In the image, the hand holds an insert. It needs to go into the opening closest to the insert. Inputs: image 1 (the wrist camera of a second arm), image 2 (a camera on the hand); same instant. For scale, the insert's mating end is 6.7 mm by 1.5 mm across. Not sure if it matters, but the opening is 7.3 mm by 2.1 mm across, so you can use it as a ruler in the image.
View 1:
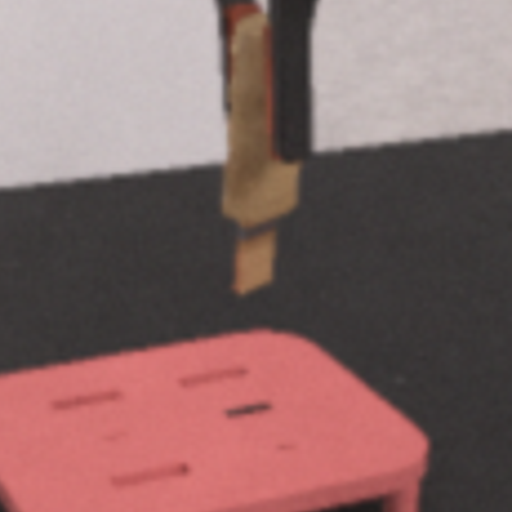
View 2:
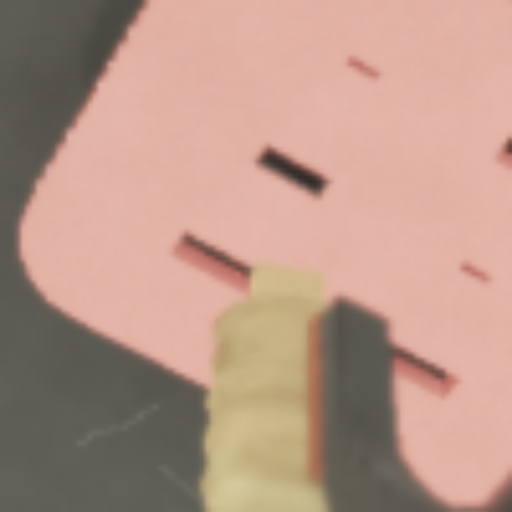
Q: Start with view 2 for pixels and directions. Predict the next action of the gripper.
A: Swing the insert's rear end 3 degrees left and 7 degrees to the far side, pivoting on its leading end. Twist it 20 degrees clockwise, as seen from its rear end. Move the insert 0.08 cm left and 0.13 cm to the far side. Then push it straight in.

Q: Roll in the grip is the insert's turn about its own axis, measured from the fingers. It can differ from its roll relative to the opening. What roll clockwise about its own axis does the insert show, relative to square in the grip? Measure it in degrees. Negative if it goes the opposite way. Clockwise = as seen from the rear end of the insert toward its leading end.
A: -20

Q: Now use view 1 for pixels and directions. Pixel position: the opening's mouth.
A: (248, 409)

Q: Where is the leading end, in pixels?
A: (252, 285)

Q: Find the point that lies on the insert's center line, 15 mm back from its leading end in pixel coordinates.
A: (259, 199)

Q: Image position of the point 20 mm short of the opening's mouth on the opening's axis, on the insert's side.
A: (249, 297)

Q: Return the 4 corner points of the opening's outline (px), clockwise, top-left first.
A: (225, 411), (265, 403), (270, 408), (230, 416)

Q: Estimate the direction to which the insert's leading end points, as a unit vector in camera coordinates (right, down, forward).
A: [-0.07, 0.82, 0.57]

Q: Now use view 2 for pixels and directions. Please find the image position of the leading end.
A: (287, 273)

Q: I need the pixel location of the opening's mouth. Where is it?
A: (292, 172)

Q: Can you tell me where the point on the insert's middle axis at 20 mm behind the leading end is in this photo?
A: (290, 371)

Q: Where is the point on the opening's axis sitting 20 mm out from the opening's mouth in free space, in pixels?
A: (280, 269)

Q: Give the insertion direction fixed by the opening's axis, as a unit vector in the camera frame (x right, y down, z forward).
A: [0.07, -0.49, 0.87]

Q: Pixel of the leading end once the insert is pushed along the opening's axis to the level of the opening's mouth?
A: (301, 162)

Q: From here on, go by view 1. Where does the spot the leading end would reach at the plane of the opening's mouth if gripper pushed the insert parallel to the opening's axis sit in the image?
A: (251, 413)

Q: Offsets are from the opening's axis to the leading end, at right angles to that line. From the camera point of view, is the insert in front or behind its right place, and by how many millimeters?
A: In front, 1.4 mm

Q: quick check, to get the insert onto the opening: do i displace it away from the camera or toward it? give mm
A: away from the camera, 1.4 mm
